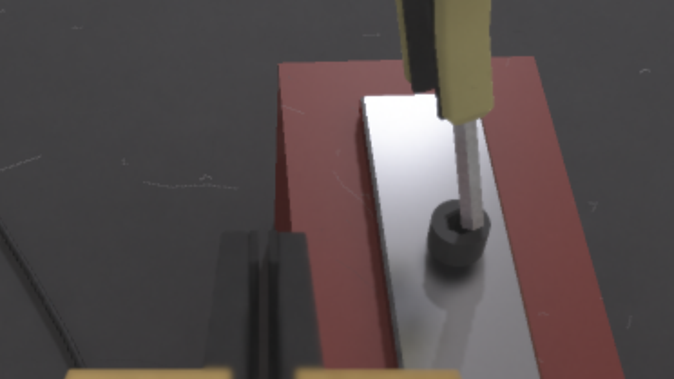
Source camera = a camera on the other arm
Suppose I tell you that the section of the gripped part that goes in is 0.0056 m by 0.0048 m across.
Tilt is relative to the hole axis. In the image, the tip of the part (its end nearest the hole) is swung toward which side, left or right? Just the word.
right
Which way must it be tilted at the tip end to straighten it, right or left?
left
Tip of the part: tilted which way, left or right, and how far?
15° to the right
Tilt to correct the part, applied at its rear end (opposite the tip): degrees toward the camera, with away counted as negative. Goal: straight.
13°
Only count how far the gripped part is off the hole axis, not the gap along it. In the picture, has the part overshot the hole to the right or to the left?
It has overshot to the right.
